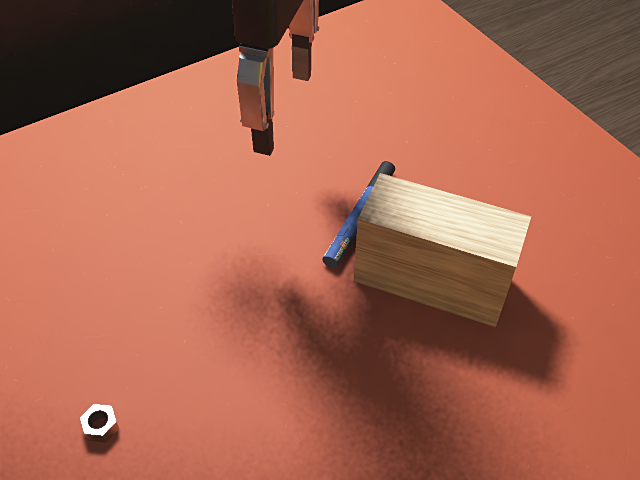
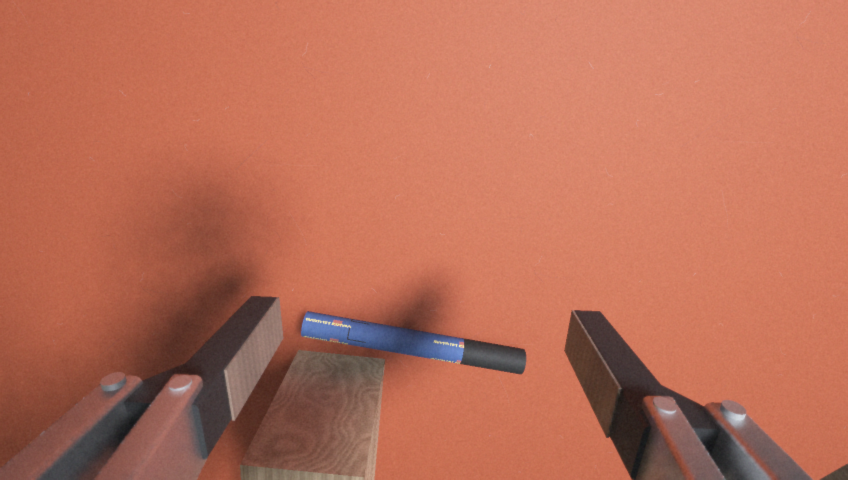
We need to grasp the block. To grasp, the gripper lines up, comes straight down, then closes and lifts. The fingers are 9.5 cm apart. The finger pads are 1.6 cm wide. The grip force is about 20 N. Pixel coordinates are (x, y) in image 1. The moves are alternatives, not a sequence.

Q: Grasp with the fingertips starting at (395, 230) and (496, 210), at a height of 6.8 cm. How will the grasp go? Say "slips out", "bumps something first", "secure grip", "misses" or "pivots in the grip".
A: bumps something first

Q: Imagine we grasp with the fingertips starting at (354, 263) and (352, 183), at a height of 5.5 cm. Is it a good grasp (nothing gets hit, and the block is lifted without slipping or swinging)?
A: No.

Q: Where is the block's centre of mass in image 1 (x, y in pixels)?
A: (438, 250)

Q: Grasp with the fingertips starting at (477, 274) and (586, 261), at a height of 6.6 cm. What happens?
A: A finger hits the block on the way in.

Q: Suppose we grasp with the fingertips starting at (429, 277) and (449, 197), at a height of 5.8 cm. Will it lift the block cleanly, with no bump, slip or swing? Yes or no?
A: Yes

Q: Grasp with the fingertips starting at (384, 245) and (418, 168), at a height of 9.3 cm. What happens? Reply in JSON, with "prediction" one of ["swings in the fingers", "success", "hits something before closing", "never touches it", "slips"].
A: {"prediction": "never touches it"}

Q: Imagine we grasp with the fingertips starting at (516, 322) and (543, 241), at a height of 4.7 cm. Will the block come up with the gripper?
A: No
